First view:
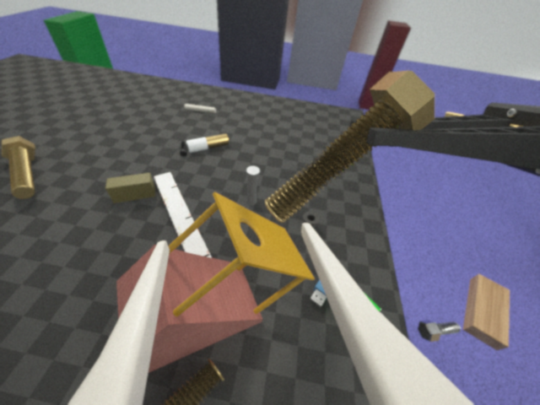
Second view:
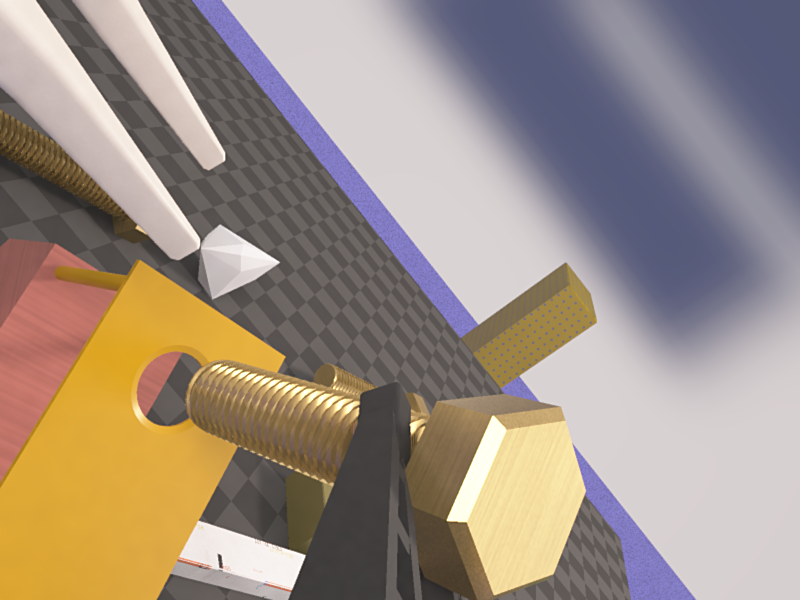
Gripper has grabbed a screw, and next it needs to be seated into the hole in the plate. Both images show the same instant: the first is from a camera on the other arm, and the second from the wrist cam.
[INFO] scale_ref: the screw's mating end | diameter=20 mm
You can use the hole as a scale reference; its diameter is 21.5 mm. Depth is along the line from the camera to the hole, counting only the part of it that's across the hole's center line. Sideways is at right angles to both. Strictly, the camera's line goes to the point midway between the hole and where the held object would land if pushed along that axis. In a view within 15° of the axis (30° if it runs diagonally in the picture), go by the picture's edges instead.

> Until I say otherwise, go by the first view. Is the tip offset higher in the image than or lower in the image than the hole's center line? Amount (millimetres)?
1.3 mm higher

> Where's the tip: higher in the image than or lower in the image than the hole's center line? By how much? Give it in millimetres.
1.3 mm higher

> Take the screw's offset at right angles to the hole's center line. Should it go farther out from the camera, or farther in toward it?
Farther out from the camera, 2.1 mm.

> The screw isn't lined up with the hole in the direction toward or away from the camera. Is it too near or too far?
Too near

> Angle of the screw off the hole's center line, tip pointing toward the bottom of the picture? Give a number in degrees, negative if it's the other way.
0.0
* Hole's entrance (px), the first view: [252, 232]
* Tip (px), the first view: [274, 211]
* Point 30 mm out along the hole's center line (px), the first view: [285, 204]
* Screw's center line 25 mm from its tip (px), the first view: [303, 186]
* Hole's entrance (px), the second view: [174, 389]
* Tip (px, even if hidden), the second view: [218, 395]
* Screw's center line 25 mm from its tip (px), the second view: [270, 414]
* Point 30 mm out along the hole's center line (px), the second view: [229, 410]
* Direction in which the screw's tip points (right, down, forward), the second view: [-0.67, -0.09, 0.74]
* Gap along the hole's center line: 22.0 mm
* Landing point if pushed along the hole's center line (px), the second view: [178, 381]
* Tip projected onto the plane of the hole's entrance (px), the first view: [250, 231]
